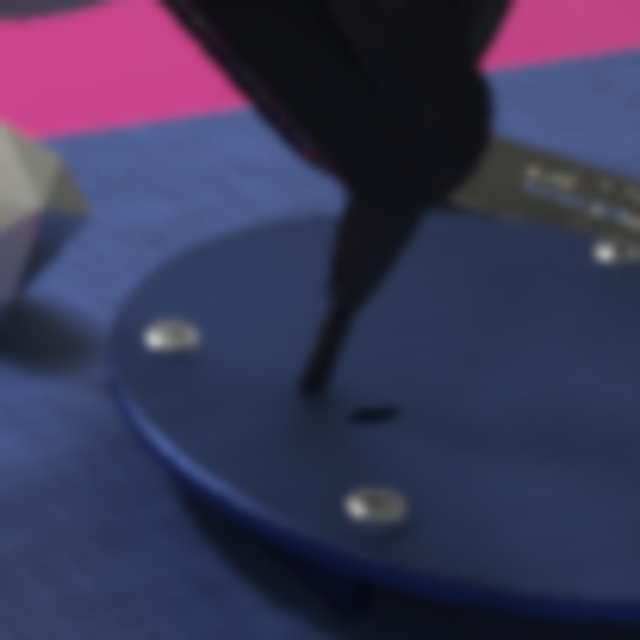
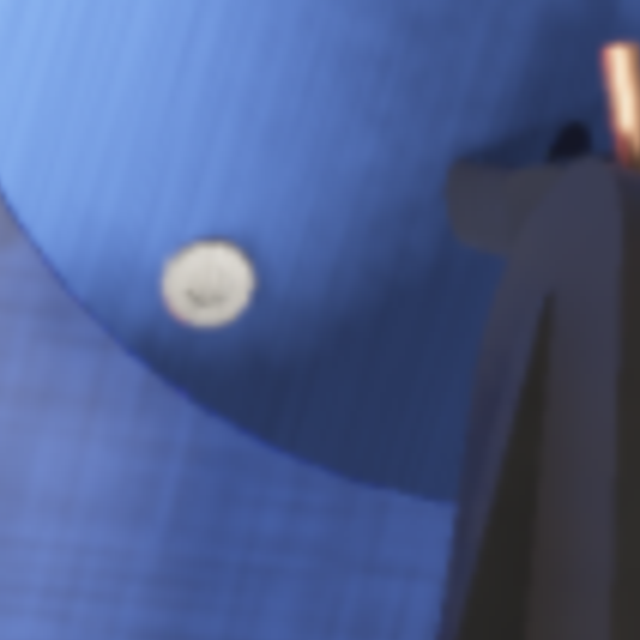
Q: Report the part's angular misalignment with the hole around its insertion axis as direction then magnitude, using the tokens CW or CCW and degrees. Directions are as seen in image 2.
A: CCW 23

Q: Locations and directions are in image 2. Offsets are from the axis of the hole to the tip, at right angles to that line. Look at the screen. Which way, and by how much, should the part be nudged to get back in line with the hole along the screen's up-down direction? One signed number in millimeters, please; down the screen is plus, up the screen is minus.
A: -1.7 mm

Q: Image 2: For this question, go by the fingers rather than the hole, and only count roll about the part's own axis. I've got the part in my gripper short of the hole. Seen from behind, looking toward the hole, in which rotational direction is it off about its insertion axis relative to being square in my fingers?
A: Counter-clockwise

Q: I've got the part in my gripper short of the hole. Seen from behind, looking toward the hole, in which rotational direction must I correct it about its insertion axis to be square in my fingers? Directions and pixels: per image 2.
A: Clockwise

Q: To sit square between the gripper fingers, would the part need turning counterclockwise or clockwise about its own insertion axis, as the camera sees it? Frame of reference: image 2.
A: Clockwise

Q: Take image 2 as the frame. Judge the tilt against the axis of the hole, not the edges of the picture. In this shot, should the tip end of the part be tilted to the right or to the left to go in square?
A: It should be tilted to the right.

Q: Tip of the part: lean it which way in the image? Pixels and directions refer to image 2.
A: Right

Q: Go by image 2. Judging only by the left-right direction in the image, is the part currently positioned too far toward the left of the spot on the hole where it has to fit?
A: Yes

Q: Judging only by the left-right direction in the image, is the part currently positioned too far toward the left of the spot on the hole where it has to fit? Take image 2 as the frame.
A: Yes

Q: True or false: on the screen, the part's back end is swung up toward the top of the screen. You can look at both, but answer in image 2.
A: True
